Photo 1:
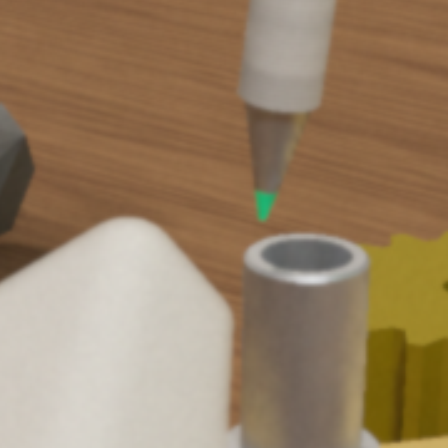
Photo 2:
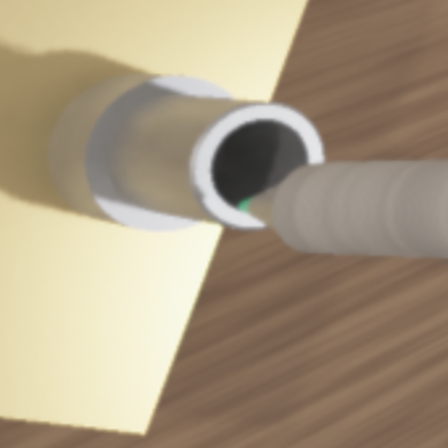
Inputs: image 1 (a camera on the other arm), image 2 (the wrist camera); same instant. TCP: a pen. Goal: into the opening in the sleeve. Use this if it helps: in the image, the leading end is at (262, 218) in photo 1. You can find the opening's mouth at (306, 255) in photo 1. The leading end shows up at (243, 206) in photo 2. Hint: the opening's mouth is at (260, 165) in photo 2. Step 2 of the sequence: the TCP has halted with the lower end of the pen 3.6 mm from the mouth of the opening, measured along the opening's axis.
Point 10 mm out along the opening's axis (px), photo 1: (310, 159)
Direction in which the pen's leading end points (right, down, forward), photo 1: [-0.14, 0.89, 0.43]
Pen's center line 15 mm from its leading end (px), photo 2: (331, 207)
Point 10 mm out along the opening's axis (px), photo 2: (307, 172)
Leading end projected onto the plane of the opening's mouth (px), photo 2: (227, 203)
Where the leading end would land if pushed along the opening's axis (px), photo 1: (261, 252)
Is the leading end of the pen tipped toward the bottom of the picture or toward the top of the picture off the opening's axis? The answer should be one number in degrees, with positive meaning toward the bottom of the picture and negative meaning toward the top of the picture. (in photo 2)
5
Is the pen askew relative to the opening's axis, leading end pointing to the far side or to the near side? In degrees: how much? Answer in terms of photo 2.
4° to the near side
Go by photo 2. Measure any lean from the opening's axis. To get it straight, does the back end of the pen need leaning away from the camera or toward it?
Toward the camera
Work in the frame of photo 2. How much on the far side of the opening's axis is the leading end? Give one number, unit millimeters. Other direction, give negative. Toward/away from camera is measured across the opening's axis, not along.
-2.0
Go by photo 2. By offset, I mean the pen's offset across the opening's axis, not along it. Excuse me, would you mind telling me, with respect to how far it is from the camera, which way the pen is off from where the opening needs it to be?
Too near the camera
